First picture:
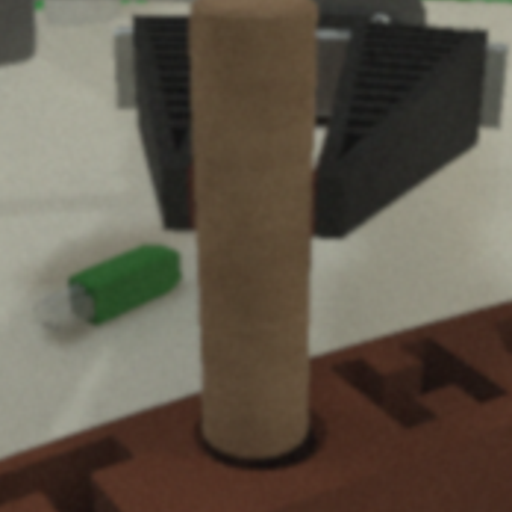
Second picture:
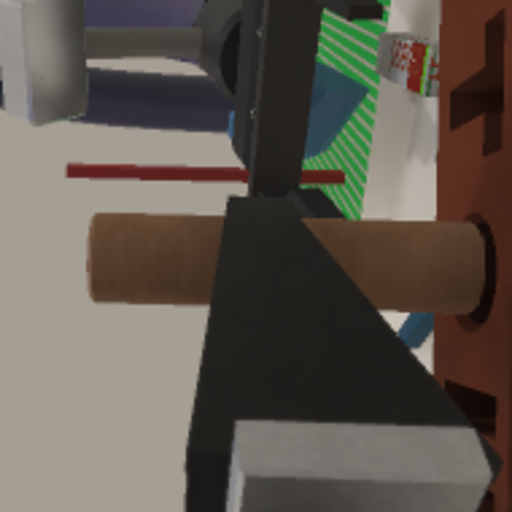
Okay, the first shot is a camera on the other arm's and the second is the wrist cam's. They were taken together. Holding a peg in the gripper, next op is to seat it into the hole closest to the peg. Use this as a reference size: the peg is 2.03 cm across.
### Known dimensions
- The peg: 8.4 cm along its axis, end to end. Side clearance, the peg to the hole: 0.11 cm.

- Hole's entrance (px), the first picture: (260, 431)
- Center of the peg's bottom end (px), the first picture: (255, 431)
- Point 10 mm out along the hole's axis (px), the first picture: (260, 388)
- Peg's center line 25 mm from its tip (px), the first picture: (254, 318)
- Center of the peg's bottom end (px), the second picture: (470, 268)
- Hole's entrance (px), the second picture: (470, 272)
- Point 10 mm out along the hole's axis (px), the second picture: (425, 271)
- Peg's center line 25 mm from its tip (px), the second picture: (357, 265)
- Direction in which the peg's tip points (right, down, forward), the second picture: [1.00, 0.03, -0.02]
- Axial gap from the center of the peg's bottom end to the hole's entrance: 0.2 mm
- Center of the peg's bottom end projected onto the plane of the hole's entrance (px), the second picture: (471, 268)
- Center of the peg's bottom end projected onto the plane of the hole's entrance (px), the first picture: (255, 432)
